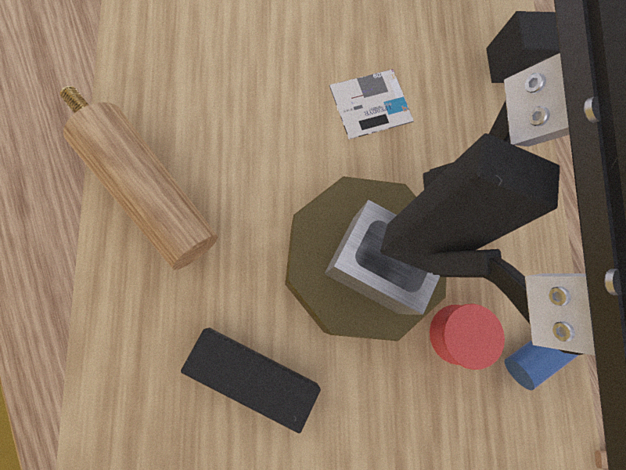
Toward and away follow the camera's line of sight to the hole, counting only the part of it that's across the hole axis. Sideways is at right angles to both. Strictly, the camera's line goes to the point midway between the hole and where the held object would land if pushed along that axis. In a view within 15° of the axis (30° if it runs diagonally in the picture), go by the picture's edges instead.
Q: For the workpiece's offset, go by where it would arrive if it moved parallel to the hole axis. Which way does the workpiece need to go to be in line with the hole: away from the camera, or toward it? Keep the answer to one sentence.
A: It needs to go toward the camera.
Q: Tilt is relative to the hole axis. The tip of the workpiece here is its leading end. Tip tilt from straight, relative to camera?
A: 11° toward the camera.
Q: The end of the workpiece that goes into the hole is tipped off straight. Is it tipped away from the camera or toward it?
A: toward
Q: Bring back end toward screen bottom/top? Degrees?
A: Toward screen bottom, 5°
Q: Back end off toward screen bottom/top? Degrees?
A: Toward screen top, 5°
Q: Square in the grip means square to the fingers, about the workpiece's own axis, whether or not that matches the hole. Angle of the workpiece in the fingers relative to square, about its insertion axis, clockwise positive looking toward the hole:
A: +27°
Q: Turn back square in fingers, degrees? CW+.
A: -27°
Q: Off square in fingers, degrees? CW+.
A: +27°
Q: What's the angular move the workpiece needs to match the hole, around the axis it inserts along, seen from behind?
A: 8 degrees clockwise
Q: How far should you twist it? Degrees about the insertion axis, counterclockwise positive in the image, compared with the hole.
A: -8
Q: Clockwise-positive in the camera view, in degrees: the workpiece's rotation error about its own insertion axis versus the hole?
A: -8°
